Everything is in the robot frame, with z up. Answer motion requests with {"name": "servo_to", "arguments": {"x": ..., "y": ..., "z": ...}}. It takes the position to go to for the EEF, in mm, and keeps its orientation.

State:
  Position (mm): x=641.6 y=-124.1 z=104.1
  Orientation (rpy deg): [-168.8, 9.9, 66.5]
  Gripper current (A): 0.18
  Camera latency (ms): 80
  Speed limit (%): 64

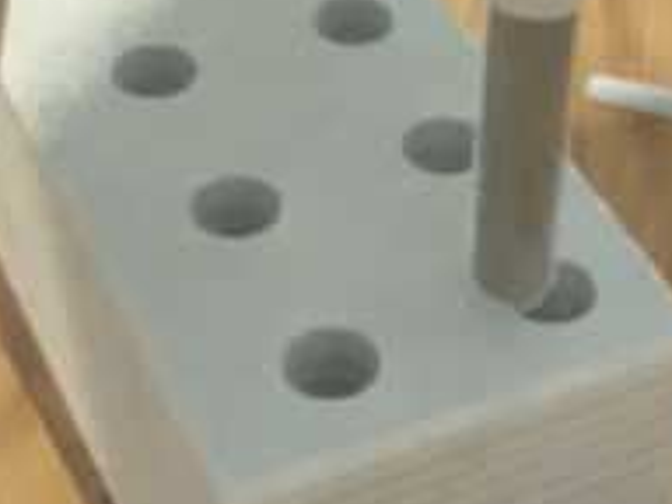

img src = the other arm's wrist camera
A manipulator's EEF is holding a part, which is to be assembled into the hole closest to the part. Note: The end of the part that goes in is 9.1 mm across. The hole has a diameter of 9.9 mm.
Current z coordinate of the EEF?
104.1
